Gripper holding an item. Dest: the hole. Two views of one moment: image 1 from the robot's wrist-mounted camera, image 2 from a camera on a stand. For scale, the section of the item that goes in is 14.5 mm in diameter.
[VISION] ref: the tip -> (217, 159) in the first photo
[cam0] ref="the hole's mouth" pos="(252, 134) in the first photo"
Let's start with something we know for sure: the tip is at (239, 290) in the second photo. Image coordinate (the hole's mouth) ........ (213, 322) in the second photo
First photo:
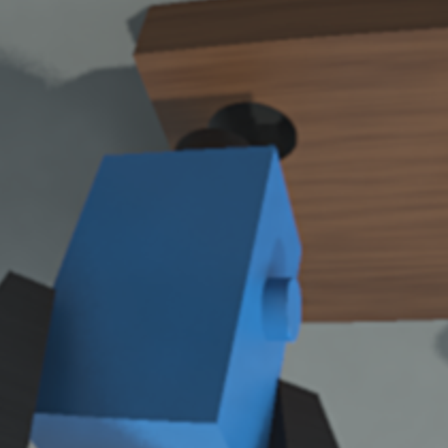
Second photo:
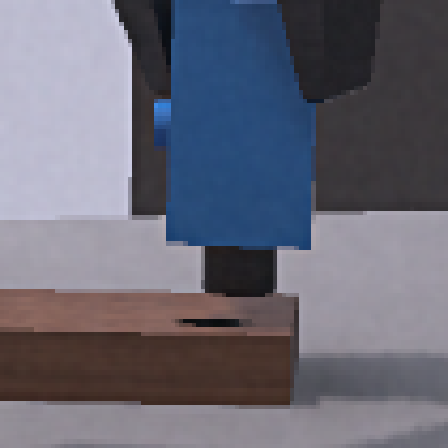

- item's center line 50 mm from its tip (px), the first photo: (146, 424)
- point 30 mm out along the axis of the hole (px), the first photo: (227, 280)
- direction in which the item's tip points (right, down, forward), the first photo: [0.15, -0.73, 0.67]
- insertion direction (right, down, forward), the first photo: [0.11, -0.77, 0.62]
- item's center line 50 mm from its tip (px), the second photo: (246, 28)
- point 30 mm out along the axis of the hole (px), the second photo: (214, 164)
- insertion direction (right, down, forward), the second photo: [-0.01, 1.00, -0.02]
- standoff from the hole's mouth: 6.3 mm
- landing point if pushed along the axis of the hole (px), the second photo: (238, 323)
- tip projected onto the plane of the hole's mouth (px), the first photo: (222, 132)
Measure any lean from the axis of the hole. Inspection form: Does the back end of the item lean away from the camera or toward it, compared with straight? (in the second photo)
The back end leans 4° toward the camera.
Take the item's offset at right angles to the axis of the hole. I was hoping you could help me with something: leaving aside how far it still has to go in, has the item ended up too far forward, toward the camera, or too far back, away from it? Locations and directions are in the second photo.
forward
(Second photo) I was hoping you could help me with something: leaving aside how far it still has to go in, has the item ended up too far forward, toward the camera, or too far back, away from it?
forward
